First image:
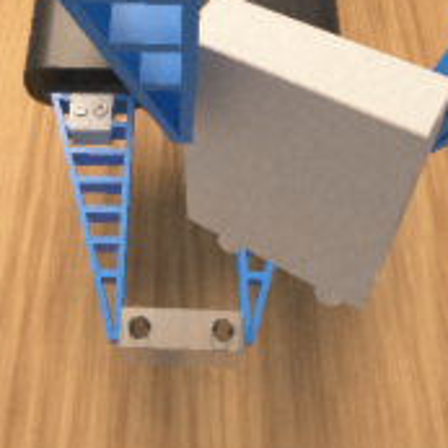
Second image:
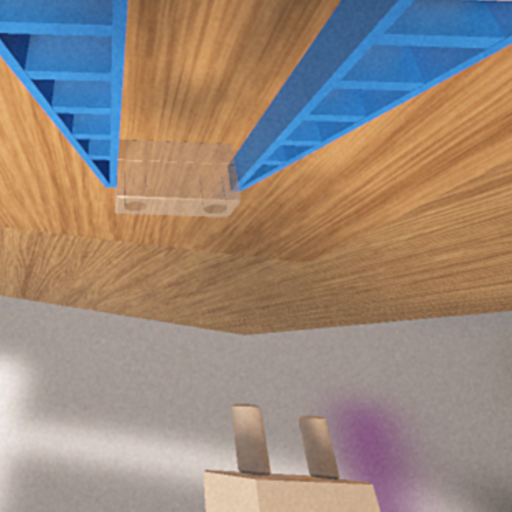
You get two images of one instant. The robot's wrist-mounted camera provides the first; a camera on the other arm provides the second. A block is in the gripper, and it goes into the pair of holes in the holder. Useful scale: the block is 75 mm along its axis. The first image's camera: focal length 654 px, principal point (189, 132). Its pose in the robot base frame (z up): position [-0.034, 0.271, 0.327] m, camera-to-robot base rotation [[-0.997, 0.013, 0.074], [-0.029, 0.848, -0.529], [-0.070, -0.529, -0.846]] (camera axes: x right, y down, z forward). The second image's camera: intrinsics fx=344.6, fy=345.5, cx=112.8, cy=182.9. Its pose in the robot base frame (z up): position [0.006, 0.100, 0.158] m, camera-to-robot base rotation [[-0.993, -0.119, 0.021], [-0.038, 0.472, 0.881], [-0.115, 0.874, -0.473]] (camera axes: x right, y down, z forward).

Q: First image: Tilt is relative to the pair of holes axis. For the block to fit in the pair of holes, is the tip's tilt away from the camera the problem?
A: No
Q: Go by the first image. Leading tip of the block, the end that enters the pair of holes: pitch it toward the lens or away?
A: Away
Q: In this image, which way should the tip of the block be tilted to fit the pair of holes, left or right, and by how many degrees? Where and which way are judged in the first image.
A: Left, 5 degrees
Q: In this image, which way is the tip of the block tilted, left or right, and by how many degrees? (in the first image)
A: Right, 5 degrees
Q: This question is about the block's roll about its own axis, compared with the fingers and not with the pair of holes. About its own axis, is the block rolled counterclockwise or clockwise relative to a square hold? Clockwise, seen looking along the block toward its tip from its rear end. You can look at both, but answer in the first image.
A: clockwise
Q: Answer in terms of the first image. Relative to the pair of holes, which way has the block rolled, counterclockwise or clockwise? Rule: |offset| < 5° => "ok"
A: clockwise
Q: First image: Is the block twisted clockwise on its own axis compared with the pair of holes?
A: yes
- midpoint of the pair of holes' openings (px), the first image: (181, 328)
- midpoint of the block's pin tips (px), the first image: (279, 267)
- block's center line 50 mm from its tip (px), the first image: (298, 146)
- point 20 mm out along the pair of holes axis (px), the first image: (182, 310)
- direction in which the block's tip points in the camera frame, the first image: [0.03, 0.65, 0.76]
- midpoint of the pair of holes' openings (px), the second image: (175, 207)
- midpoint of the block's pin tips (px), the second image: (280, 411)
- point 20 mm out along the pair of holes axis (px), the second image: (179, 263)
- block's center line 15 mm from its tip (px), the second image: (293, 483)
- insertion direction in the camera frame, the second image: [0.02, -0.87, 0.49]
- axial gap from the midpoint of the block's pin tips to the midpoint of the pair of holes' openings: 59.8 mm
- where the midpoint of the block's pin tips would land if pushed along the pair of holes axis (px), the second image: (244, 210)
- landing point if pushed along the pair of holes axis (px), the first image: (254, 332)
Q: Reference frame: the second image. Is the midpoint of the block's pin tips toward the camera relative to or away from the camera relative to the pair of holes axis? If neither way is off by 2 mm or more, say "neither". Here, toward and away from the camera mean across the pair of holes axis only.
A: away
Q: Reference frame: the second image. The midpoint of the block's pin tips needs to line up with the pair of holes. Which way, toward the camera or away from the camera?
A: toward
